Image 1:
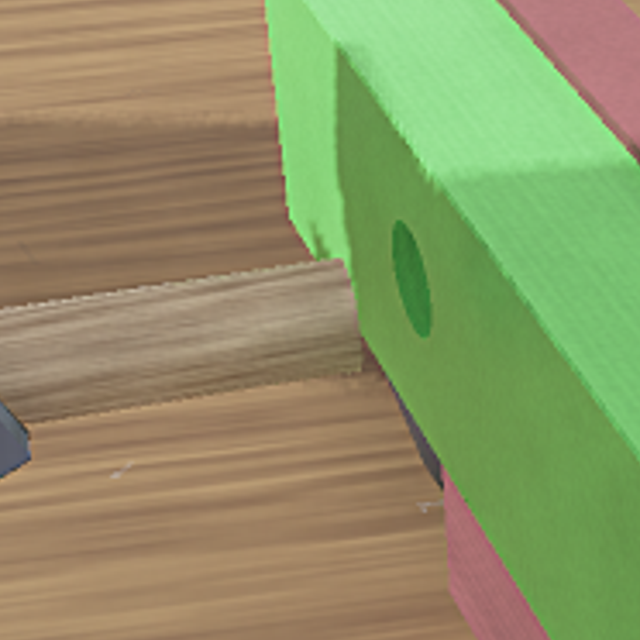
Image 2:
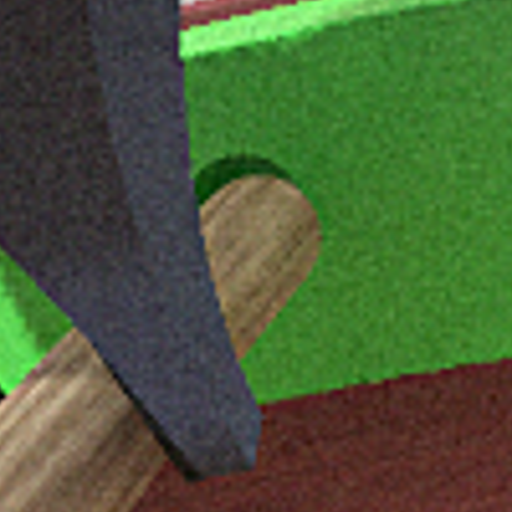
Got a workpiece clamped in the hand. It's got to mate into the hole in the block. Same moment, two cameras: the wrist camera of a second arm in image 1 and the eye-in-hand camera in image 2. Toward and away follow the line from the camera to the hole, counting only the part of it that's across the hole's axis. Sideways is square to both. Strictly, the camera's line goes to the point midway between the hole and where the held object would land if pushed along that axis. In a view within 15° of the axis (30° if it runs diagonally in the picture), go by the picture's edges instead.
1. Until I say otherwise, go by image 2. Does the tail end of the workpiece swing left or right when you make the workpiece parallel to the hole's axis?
right
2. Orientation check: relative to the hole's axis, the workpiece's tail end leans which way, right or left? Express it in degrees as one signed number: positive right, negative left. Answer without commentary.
-4.6
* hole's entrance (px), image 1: (411, 280)
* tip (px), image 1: (349, 314)
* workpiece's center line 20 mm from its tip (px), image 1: (151, 346)
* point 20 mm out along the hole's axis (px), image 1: (223, 322)
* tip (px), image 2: (259, 236)
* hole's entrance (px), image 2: (241, 217)
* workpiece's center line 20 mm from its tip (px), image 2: (178, 324)
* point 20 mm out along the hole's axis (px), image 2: (186, 293)
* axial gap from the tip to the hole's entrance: 8 mm
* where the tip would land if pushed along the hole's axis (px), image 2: (278, 209)
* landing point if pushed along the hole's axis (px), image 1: (423, 297)
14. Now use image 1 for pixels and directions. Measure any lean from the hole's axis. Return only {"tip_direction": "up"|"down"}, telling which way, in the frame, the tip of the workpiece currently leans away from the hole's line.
{"tip_direction": "down"}
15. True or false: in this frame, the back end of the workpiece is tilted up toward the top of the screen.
True
